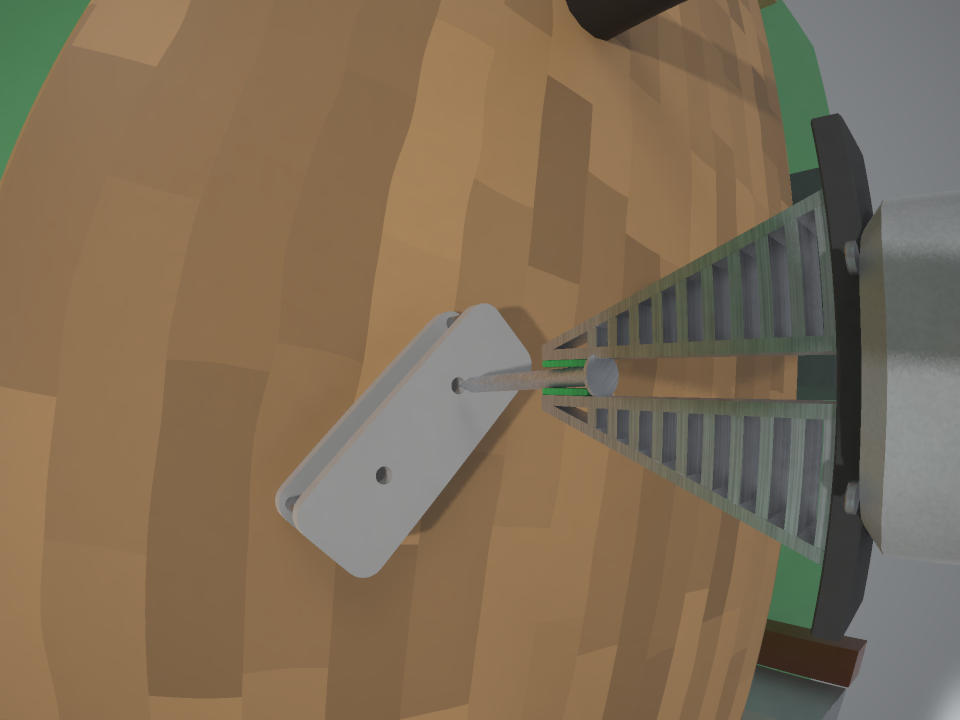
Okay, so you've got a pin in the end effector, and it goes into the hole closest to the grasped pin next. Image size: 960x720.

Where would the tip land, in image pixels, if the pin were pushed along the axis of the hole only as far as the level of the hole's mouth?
(454, 385)
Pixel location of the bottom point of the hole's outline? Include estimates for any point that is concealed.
(458, 394)
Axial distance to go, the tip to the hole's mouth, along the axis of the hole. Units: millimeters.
3.4 mm
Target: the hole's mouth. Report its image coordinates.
(458, 385)
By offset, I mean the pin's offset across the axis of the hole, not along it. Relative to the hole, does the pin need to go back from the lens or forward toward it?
Back from the lens, 1.5 mm.
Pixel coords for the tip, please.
(460, 385)
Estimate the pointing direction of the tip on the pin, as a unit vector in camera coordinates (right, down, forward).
[-0.54, 0.05, 0.84]
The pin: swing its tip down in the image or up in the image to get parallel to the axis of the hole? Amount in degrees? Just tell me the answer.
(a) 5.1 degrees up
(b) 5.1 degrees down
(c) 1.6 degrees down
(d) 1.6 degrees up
d
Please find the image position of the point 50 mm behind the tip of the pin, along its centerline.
(563, 378)
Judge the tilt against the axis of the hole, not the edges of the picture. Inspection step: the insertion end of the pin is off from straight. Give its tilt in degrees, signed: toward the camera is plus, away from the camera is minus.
-3.1°
